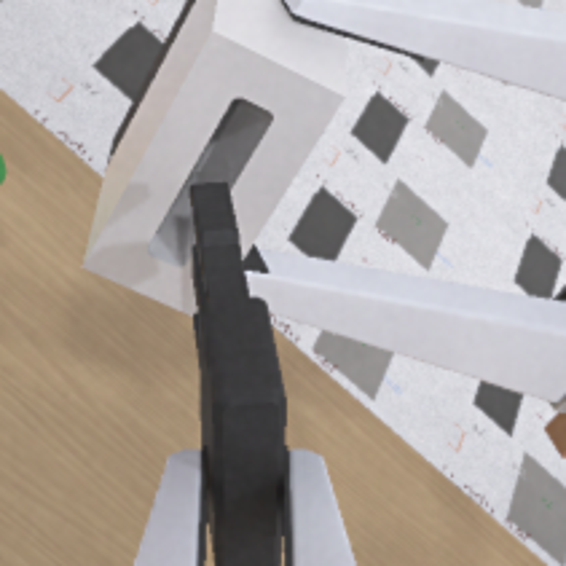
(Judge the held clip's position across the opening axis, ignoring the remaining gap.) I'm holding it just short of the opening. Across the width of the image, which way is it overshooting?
To the right.
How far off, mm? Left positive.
-1.6 mm
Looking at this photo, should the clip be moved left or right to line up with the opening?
It should be moved left.
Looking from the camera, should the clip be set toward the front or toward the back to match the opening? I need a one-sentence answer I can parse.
It should be set toward the front.
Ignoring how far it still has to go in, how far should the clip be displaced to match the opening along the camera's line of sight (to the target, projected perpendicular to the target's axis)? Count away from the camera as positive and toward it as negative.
-5.7 mm
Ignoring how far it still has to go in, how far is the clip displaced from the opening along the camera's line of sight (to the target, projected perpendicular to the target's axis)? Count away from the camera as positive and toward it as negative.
+5.7 mm
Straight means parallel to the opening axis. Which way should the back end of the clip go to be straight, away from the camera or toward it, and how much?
Toward the camera, 4 degrees.
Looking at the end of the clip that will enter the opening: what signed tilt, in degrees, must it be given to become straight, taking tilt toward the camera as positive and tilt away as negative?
-4°
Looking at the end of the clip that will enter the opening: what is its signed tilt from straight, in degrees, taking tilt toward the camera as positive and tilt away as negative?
4°
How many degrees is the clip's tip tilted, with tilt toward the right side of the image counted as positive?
-11°
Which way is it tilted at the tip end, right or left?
left
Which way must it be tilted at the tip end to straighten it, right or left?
right
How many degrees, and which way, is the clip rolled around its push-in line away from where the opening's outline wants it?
27° counterclockwise.
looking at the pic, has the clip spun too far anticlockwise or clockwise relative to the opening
anticlockwise
